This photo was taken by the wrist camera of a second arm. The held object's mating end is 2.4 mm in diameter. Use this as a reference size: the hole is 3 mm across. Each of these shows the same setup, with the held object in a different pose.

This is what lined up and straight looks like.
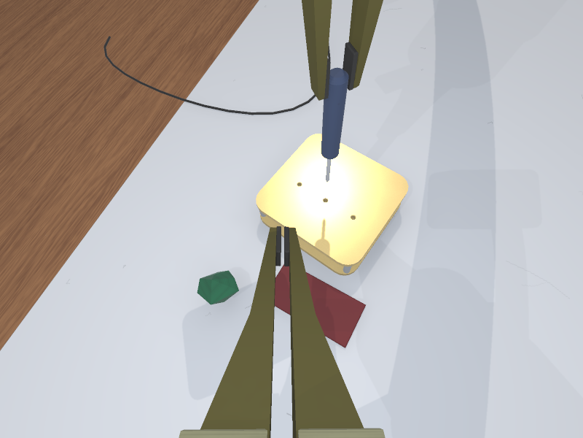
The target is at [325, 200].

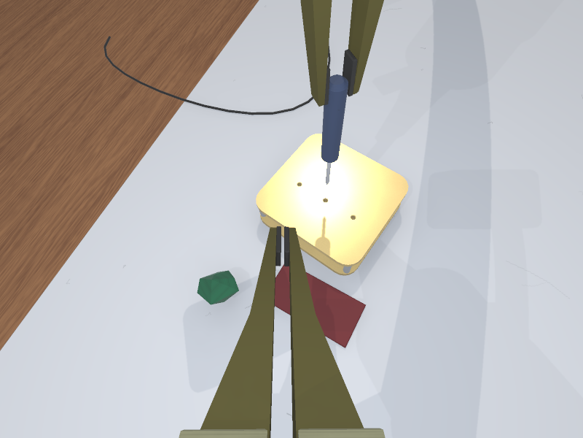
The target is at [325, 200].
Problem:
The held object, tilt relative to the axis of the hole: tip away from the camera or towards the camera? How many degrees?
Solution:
away, 1°
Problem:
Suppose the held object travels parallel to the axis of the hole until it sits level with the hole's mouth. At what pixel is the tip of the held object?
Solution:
[325, 200]
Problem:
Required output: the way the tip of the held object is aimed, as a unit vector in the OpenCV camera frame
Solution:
[0.05, 0.43, 0.90]

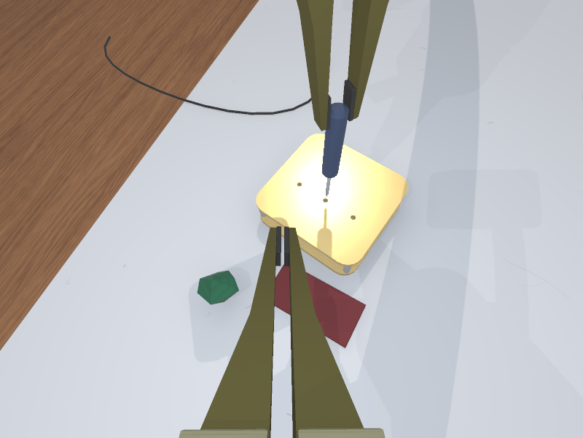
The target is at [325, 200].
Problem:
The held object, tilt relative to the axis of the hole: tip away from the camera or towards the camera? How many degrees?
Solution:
away, 2°
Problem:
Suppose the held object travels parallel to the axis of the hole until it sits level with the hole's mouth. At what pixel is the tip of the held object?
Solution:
[326, 201]
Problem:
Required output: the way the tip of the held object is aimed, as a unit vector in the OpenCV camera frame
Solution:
[0.03, 0.41, 0.91]

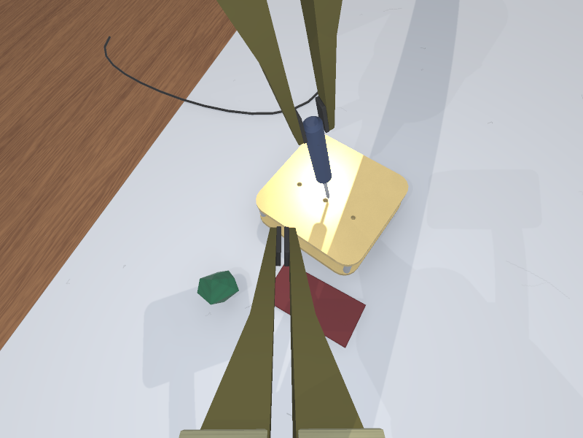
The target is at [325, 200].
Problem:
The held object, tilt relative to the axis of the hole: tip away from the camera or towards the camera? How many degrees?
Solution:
away, 5°
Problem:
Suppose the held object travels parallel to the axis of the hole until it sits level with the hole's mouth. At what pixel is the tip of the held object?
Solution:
[328, 199]
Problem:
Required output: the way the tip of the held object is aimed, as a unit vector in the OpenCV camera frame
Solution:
[0.20, 0.37, 0.91]

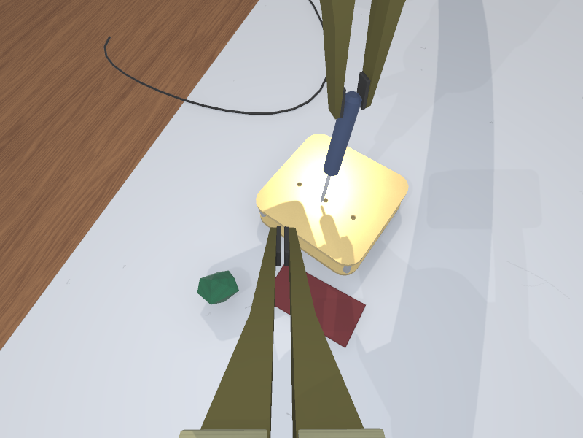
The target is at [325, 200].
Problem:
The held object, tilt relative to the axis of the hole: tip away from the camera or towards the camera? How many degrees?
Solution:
towards, 12°
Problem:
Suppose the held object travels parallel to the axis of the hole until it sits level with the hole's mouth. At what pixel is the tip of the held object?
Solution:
[321, 203]
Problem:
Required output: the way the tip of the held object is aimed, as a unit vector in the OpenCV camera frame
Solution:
[-0.12, 0.60, 0.79]

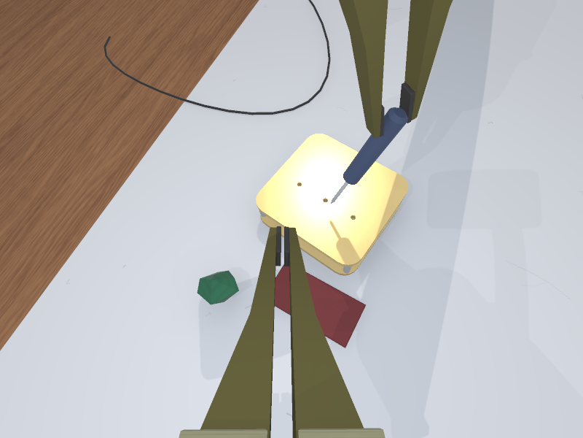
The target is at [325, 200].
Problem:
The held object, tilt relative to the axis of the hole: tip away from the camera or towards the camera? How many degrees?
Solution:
towards, 4°
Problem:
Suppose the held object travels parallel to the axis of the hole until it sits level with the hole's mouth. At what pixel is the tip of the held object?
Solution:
[330, 211]
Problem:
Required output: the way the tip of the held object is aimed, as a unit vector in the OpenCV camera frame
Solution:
[-0.26, 0.44, 0.86]

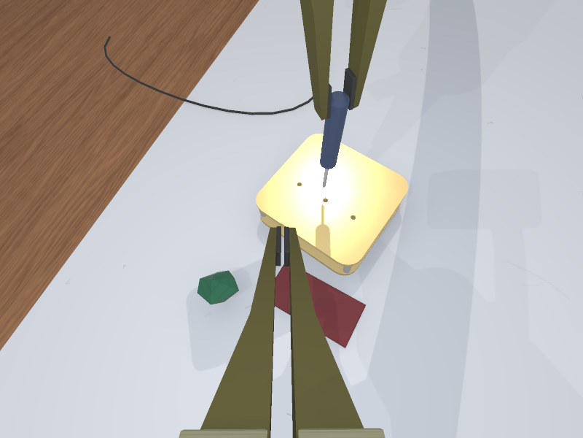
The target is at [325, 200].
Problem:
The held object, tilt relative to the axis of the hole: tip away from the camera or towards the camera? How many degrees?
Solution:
away, 2°
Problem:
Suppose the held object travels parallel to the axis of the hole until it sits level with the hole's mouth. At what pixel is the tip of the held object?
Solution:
[323, 195]
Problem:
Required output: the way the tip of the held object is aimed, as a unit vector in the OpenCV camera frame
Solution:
[0.01, 0.41, 0.91]

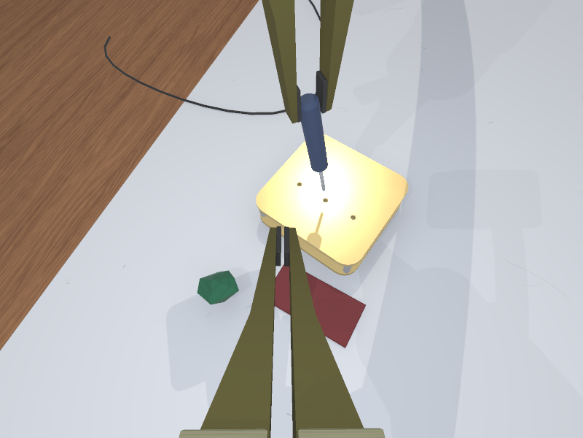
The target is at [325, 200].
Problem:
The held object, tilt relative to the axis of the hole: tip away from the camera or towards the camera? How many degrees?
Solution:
away, 2°
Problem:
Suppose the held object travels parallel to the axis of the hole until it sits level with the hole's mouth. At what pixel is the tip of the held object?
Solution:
[323, 201]
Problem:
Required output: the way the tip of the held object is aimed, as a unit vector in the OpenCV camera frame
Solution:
[0.18, 0.41, 0.89]
